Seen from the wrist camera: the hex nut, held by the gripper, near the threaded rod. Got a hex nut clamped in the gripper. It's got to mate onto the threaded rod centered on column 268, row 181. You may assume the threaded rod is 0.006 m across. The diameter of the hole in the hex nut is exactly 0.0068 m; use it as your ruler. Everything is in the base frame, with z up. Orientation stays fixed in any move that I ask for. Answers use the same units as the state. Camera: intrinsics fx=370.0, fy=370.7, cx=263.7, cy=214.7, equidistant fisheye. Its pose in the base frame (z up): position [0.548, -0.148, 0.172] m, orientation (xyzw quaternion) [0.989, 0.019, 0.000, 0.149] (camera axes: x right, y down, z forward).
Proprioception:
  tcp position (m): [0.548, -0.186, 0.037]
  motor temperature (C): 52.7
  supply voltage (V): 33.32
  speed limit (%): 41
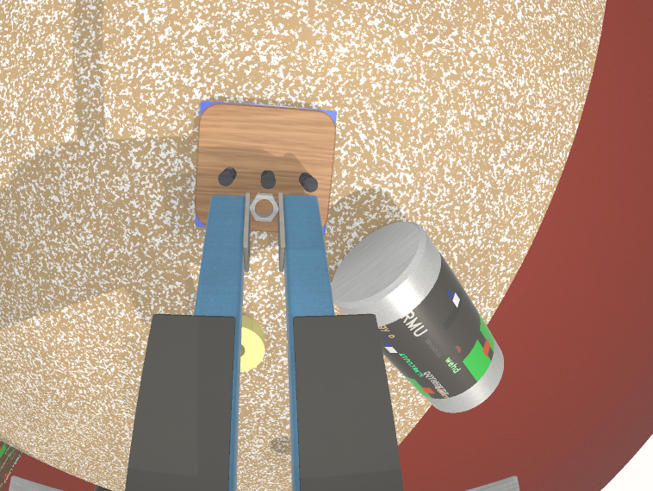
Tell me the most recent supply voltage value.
33.32 V

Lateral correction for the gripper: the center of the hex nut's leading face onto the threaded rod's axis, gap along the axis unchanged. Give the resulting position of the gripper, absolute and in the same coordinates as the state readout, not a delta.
[0.549, -0.178, 0.036]
